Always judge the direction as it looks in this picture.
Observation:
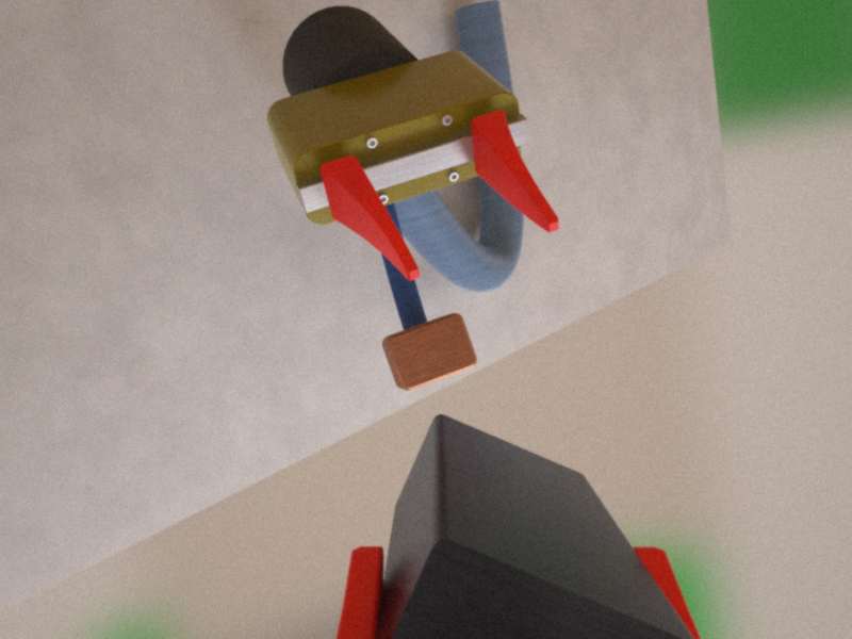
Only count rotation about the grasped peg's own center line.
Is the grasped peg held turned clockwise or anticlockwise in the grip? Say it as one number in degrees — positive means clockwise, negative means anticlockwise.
23

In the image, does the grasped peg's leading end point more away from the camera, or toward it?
Away
